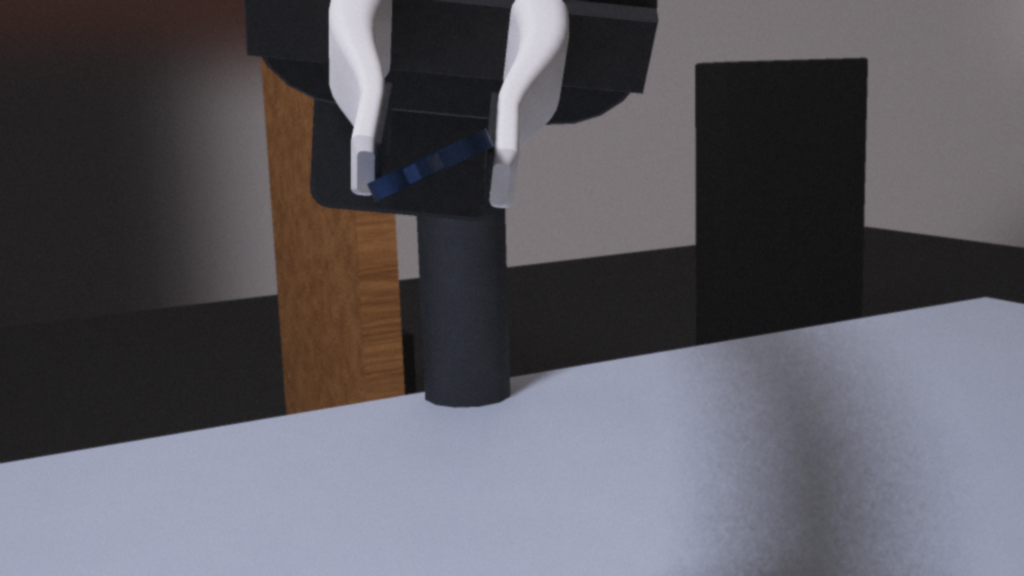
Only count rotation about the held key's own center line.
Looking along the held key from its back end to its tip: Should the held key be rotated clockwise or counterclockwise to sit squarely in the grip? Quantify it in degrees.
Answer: counterclockwise, 30°
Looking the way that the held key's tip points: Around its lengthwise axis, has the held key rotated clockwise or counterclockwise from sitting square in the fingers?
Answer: clockwise
